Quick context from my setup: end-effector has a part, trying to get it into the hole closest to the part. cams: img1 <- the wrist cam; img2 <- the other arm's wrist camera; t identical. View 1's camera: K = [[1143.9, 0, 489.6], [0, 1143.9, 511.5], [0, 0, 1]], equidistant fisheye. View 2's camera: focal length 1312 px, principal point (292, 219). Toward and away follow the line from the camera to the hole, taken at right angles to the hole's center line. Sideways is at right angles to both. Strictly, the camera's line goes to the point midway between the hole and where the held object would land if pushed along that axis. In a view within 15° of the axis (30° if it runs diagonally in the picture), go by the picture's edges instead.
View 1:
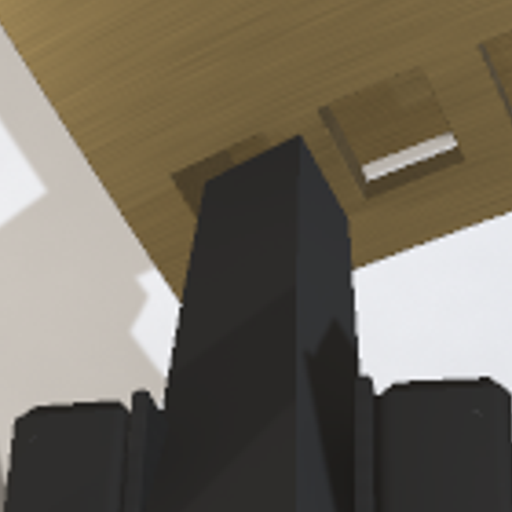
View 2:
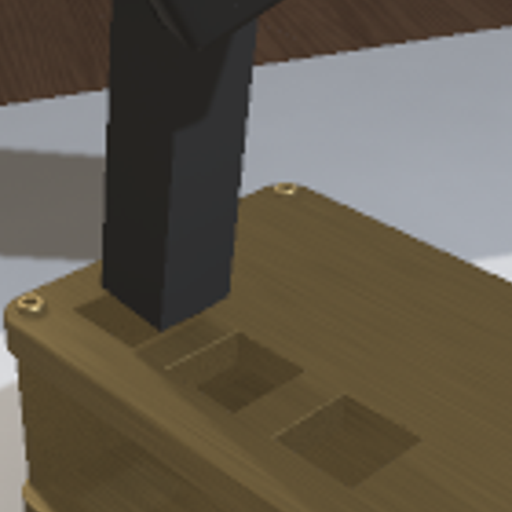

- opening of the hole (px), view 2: (138, 310)
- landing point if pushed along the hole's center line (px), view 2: (166, 326)
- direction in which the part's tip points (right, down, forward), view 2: [-0.11, 0.82, 0.56]
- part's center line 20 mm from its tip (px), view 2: (172, 195)
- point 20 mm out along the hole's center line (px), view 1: (217, 263)
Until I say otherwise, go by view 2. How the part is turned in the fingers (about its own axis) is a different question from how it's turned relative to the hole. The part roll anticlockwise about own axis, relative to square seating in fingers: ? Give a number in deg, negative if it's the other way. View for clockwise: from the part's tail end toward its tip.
21
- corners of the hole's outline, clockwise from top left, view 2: (73, 309), (144, 276), (204, 310), (132, 346)
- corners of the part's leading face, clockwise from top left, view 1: (205, 181), (300, 133), (348, 220), (256, 264)
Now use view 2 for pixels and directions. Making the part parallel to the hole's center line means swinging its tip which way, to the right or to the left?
right
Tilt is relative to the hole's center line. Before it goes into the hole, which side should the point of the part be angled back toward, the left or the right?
It should be angled back toward the right.
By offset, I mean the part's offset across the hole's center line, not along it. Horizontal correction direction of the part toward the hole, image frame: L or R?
L
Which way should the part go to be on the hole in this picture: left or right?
left
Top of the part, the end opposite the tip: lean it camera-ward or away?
Away
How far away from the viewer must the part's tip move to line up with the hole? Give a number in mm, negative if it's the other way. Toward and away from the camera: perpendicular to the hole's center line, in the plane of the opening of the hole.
5.8
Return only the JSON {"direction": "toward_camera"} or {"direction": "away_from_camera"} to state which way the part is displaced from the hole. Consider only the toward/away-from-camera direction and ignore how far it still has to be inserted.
{"direction": "toward_camera"}
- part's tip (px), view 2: (165, 292)
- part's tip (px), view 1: (277, 200)
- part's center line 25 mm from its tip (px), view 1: (272, 279)
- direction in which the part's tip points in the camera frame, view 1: [-0.14, -0.63, 0.76]
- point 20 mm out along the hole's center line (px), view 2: (134, 211)
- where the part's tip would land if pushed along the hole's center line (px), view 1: (284, 179)
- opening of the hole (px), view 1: (241, 198)
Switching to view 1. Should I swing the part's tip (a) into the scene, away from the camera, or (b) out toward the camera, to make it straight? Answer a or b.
b
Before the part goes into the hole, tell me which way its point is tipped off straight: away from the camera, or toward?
Away
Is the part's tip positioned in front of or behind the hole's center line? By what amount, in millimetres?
5.3 mm in front
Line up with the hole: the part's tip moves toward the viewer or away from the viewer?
away
